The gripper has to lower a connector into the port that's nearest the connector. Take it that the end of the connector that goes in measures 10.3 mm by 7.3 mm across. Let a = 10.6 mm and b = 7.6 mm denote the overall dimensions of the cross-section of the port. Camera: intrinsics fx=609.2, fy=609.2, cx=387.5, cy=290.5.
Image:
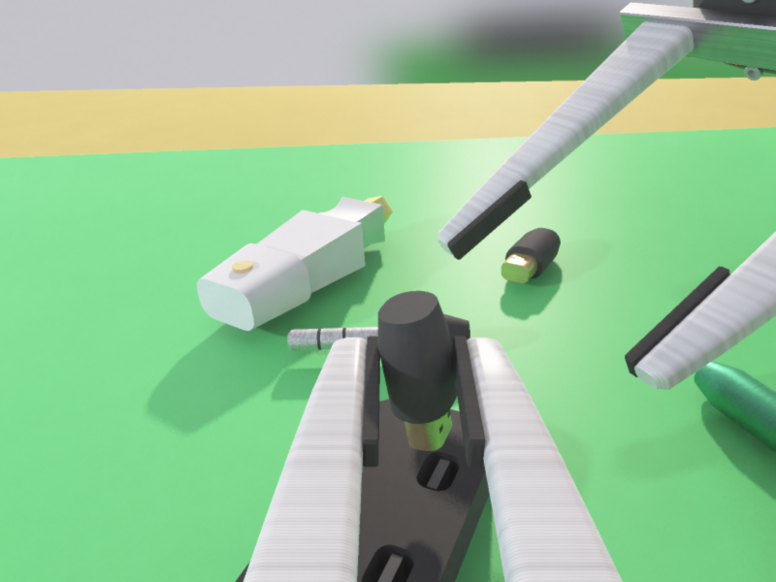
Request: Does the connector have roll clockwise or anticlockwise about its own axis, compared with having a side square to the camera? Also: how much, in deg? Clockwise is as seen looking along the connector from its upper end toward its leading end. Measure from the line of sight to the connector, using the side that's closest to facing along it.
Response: Clockwise, 27 degrees
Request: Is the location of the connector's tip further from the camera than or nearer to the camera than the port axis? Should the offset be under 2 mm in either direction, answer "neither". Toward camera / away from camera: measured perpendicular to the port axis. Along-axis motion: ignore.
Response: neither
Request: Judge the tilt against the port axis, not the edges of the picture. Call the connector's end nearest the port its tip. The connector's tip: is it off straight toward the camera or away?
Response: Toward, by 3°.
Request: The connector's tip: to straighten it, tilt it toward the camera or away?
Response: Away, by 3°.
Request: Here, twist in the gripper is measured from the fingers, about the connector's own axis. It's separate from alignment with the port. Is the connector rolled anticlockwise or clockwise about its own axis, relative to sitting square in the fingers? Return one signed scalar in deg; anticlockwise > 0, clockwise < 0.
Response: -24
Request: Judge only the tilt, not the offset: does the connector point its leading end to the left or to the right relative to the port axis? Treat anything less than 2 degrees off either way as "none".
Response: Right
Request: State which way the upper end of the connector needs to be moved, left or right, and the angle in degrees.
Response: Right, 7 degrees
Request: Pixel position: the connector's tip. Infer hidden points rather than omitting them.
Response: (430, 434)
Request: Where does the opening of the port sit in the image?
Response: (438, 470)
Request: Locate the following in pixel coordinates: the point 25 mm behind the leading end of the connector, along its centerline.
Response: (411, 328)
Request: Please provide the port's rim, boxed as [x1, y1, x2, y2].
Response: [416, 452, 460, 491]
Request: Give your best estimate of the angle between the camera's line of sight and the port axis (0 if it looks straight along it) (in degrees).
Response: 44 degrees
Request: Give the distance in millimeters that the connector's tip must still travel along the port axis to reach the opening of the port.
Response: 10.6 mm
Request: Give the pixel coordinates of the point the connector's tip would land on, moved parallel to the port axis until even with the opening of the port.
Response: (432, 471)
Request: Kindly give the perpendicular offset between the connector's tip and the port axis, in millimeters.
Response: 1.4 mm
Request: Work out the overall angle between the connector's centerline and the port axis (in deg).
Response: 7 degrees
